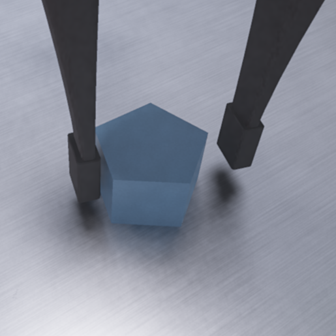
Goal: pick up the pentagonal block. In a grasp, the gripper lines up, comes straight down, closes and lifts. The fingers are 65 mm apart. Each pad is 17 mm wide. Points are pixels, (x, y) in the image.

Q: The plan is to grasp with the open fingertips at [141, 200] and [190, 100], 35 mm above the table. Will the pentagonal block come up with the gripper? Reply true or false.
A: false
